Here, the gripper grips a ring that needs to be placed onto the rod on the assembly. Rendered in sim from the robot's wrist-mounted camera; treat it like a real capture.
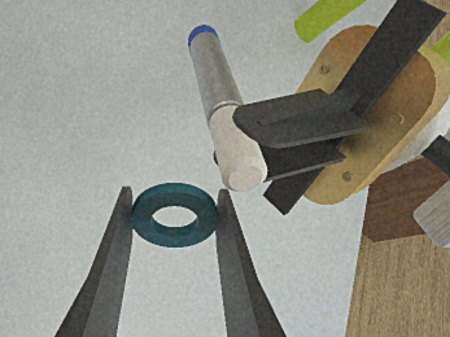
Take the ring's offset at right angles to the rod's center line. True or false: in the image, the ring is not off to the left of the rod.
False
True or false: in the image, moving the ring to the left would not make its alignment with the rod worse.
False
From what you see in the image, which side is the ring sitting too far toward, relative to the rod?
The left
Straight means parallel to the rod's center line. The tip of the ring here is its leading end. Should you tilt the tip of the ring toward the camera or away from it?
away
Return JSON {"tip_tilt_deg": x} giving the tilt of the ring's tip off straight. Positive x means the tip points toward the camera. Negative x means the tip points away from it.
{"tip_tilt_deg": 2}
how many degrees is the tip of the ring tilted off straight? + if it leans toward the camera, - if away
+2°
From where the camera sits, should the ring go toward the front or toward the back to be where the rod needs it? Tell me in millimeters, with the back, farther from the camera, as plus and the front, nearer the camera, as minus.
-7.3 mm
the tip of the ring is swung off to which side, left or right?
right
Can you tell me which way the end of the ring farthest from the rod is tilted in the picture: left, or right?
Left
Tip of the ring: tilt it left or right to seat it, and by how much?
Left by 5°
